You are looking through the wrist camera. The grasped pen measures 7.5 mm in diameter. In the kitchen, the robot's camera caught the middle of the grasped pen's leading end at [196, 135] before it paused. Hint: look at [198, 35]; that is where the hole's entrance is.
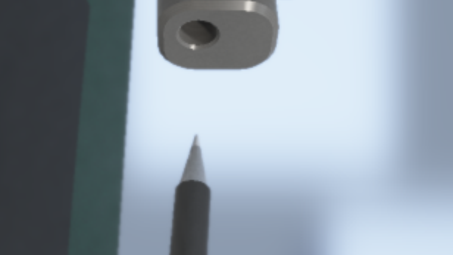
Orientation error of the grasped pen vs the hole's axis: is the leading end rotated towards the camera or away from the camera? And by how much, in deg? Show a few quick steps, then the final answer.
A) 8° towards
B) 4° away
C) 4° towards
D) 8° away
If it were straight, the grasped pen would be seen about 56° from end-on
It's seen about 48° from end-on
Its back end leans 56 - 48 = 8° towards the camera, so its leading end points away from the camera
So: D

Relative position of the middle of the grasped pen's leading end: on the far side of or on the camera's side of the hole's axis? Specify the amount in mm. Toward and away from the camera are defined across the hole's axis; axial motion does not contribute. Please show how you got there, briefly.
Leading end at [196, 135], hole at [198, 35]
Gap along the axis ≈ 19.6 mm
Pushed straight in, it lands at [195, 66]
Its miss has a component of 31.6 px away from the camera
Scale that way ≈ 2.82 px/mm
Offset = 31.6 / 2.82 = 11.2 mm
So: 11.2 mm to the far side

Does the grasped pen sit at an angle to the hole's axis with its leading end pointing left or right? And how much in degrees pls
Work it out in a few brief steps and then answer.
Leading end at [196, 135]
20 mm back along its center line: [191, 207]
If it were straight, that would be at [198, 214]
The difference has a component of 6.0 px left
At about 4.84 px/mm, that's 6.0 / 4.84 = 1.2 mm
Its back end leans asin(1.2 / 20) = 3° that way, so its leading end points right
So: 3° right
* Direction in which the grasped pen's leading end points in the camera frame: [0.09, -0.83, 0.55]
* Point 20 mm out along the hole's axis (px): [199, 106]
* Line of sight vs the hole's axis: 48°
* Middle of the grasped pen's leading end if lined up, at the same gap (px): [199, 104]
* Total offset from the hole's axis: 11.2 mm
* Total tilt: 9°
